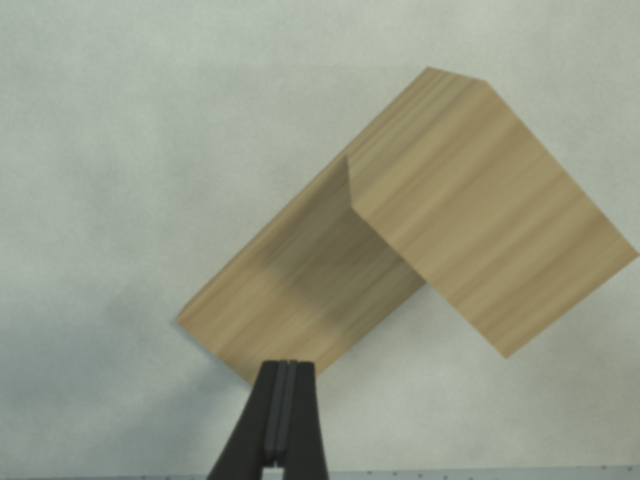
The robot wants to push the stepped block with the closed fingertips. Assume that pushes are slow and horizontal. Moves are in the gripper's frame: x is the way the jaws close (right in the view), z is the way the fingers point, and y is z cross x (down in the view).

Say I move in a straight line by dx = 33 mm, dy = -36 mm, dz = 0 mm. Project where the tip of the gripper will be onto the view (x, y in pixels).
(432, 233)

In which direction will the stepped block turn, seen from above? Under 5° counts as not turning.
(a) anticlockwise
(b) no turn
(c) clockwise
b

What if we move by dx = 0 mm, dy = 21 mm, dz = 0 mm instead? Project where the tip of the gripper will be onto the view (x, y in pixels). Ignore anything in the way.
(289, 437)

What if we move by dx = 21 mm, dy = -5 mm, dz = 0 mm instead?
(372, 350)

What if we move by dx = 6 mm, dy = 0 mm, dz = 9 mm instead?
(315, 349)

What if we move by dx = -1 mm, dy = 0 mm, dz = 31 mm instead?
(293, 312)

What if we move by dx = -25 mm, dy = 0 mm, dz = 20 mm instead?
(207, 328)

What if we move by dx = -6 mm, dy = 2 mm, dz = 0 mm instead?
(263, 375)

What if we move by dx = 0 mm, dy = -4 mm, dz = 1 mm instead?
(289, 351)

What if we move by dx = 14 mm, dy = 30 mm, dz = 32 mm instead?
(342, 397)
